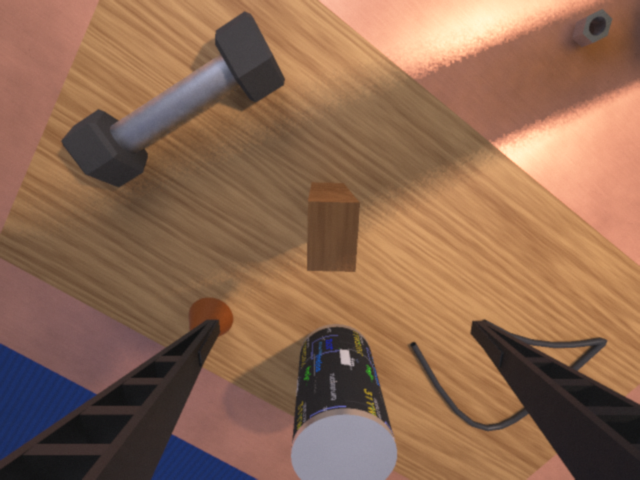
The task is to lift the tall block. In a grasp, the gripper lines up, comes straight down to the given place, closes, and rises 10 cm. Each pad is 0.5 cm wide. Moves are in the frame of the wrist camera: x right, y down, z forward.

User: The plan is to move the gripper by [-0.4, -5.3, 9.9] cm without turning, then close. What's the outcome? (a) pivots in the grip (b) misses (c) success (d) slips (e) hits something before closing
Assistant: c

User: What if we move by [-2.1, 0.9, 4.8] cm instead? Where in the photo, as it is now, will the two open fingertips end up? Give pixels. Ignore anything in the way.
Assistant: [209, 316] and [380, 317]

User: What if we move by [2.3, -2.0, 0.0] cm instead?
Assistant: [288, 265] and [538, 267]
